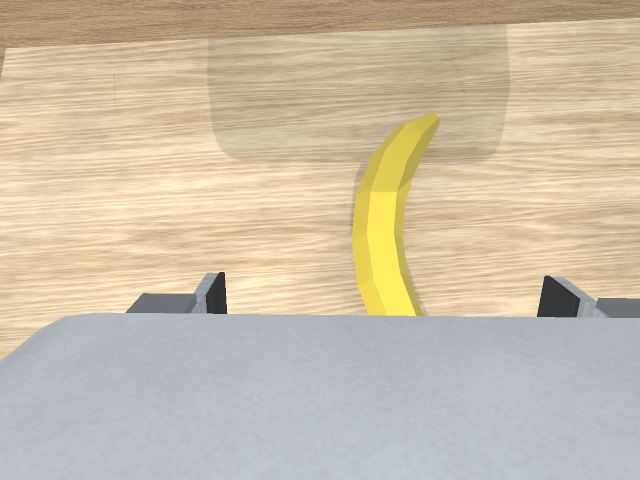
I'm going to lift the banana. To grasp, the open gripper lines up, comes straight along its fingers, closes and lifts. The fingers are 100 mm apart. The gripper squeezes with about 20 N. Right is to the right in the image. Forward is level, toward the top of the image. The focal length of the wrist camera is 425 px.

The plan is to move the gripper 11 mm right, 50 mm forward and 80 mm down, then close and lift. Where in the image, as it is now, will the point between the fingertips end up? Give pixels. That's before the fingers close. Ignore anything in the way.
[376, 232]

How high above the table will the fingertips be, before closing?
13 mm

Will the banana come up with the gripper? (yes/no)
yes

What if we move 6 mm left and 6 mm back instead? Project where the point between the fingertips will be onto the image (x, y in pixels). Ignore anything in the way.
[364, 323]

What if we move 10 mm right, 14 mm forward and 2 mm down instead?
[408, 262]

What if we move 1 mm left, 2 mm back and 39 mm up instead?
[402, 288]

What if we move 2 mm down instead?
[381, 305]
